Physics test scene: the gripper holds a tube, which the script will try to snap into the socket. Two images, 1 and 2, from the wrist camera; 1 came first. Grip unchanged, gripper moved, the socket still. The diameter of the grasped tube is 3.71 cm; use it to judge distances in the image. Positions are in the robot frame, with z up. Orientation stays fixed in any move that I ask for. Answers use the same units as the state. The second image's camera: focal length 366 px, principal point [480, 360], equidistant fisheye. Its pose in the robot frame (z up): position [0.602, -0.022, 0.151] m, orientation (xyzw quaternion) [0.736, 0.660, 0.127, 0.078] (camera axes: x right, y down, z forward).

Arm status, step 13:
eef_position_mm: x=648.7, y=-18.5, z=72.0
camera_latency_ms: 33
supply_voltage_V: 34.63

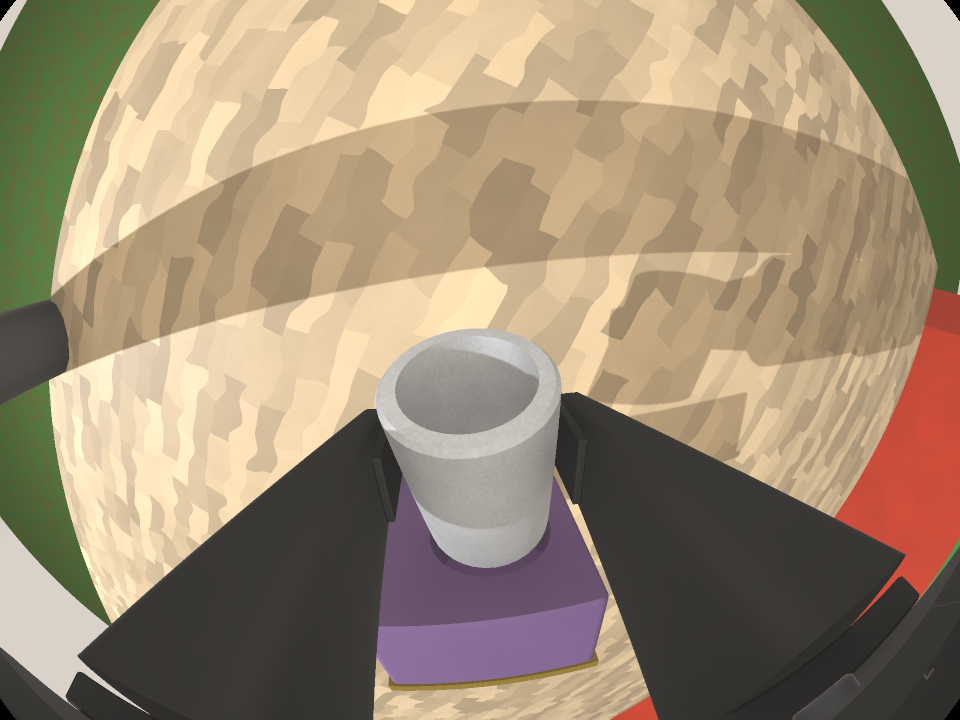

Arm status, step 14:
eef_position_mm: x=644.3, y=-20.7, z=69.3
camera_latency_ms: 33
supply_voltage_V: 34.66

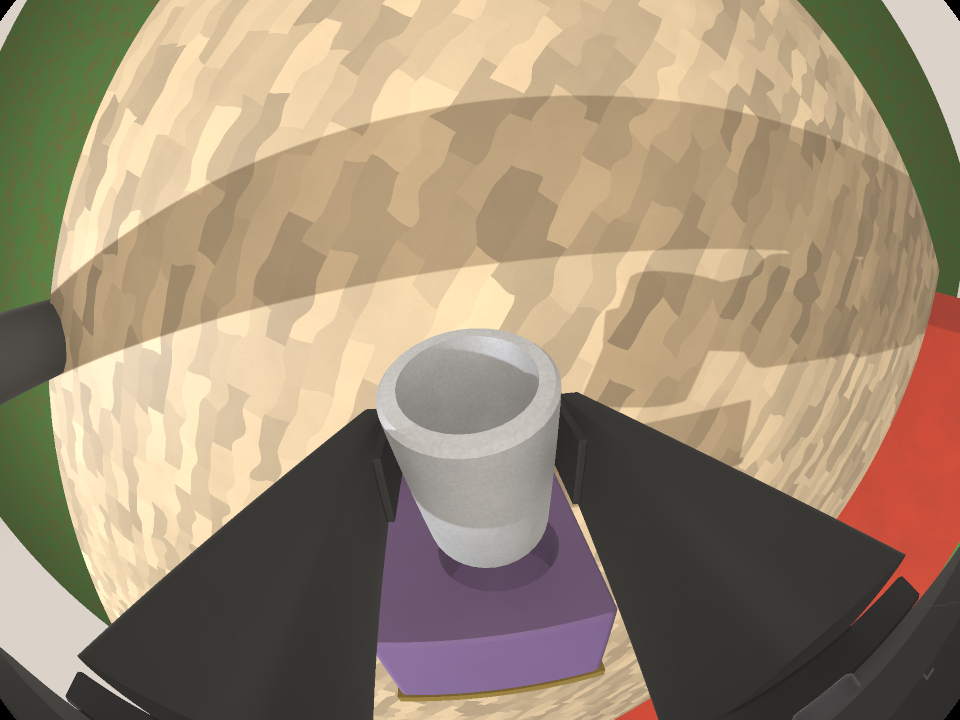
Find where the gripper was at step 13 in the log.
x=648.7, y=-18.5, z=72.0

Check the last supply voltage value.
34.66 V
